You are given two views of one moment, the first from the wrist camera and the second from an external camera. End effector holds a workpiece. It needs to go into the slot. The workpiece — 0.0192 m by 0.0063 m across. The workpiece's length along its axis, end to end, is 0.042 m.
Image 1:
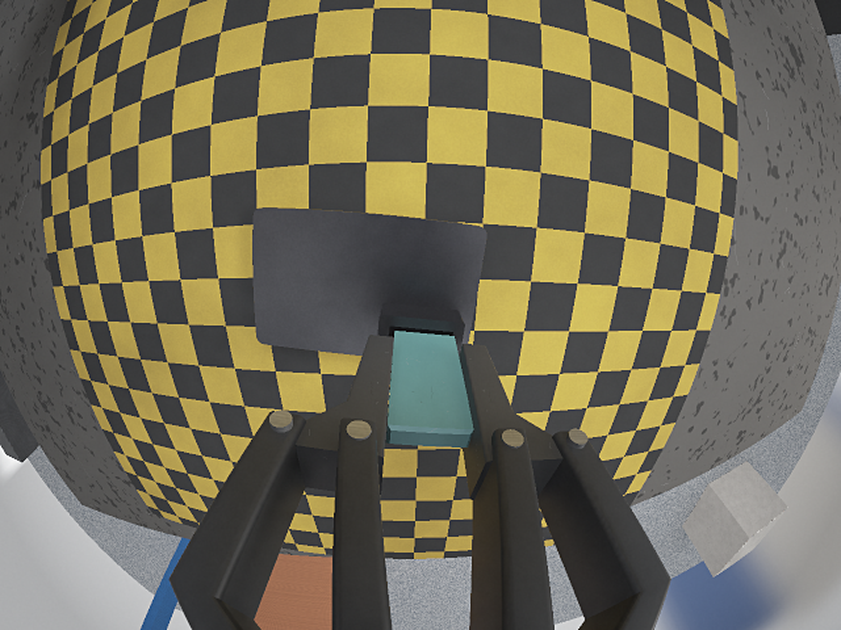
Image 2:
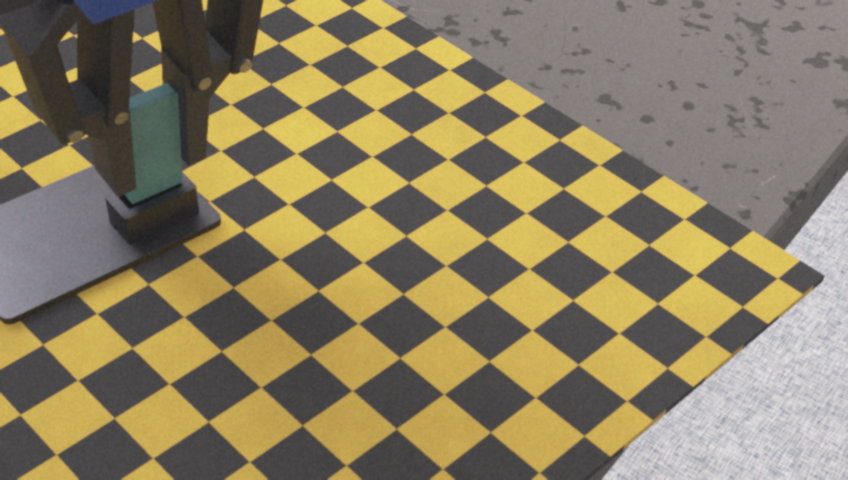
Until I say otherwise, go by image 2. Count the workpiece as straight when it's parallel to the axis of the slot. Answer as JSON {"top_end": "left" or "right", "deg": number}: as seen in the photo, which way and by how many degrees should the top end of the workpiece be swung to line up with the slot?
{"top_end": "left", "deg": 3}
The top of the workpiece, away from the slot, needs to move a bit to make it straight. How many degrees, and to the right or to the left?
3° to the left
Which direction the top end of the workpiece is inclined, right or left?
It is inclined to the right.
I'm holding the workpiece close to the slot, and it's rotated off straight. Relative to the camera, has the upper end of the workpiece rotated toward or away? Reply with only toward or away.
toward
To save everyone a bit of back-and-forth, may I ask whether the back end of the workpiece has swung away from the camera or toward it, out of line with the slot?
Toward
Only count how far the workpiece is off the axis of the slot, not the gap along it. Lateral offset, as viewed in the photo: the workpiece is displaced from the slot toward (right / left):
Right
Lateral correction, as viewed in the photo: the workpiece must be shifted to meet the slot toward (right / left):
Left
